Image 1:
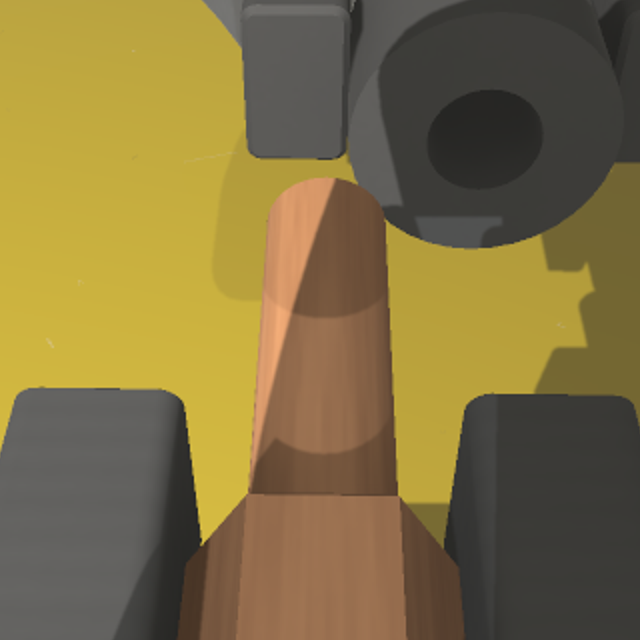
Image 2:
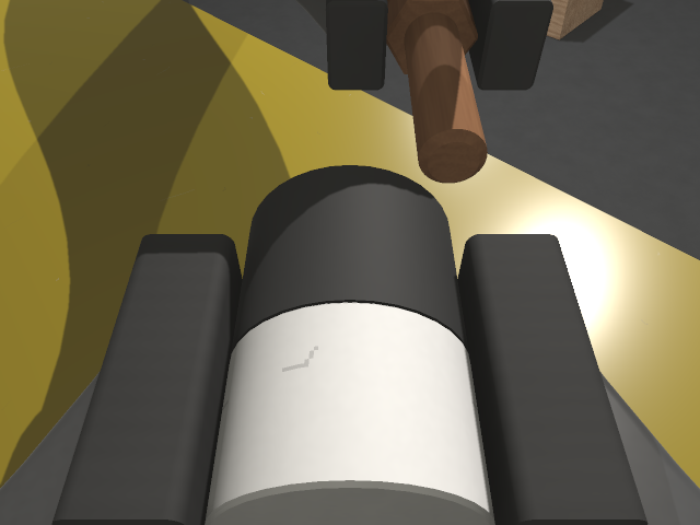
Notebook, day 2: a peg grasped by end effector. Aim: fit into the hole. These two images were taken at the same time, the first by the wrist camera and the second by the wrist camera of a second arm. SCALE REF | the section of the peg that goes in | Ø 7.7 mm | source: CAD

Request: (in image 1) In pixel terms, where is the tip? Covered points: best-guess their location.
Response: [326, 217]
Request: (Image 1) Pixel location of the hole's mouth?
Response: [484, 141]
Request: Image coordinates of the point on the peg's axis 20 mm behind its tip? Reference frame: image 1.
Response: [323, 450]
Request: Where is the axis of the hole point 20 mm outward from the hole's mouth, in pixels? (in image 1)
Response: [514, 329]
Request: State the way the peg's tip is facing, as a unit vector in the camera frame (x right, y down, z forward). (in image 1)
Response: [0.01, -0.74, 0.67]
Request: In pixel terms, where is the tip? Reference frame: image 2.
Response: [453, 163]
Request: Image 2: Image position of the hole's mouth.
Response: [349, 242]
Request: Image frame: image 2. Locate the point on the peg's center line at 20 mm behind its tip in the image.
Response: [436, 66]
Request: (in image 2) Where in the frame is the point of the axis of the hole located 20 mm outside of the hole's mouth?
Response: [349, 122]
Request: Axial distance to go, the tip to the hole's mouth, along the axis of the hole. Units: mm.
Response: 11 mm
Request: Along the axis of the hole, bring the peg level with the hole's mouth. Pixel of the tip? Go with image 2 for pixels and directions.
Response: [466, 233]
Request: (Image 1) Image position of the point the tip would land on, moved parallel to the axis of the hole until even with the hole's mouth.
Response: [327, 125]
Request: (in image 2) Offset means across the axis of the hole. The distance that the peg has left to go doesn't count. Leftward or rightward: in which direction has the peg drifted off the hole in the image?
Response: Rightward
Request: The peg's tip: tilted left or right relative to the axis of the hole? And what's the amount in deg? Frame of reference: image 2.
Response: 0°
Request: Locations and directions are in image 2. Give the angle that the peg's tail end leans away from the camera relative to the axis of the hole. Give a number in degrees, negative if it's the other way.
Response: 0
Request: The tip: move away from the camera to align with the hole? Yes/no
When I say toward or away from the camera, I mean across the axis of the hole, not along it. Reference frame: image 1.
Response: yes
